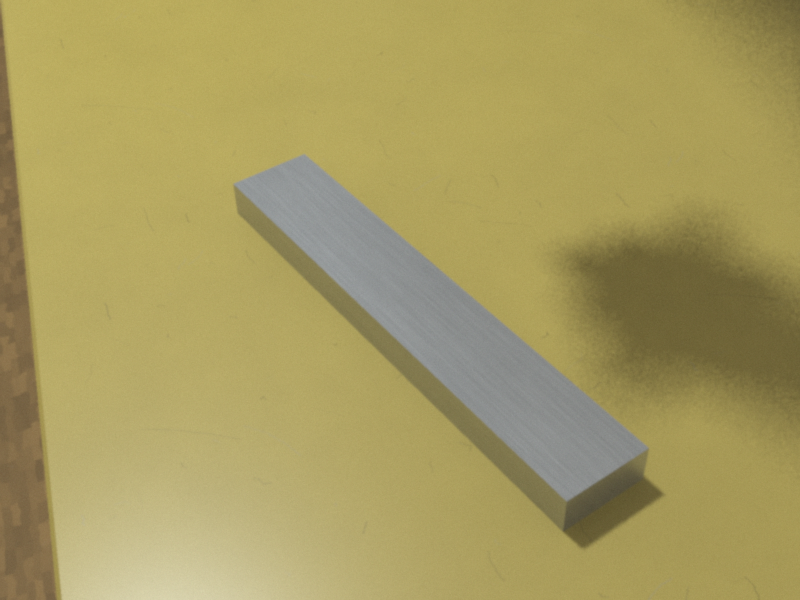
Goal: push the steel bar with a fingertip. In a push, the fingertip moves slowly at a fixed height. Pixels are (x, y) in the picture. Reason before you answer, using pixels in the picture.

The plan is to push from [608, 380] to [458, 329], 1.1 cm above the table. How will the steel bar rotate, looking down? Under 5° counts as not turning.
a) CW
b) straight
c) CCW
Center of mass: [413, 313]
Looking along the push, its line passes 0.2 cm left of the center of mass.
The fingertip meets that side 64° from head-on, so it slides along it, and the force ends up left of the center of mass.
That turns it clockwise.
Answer: a
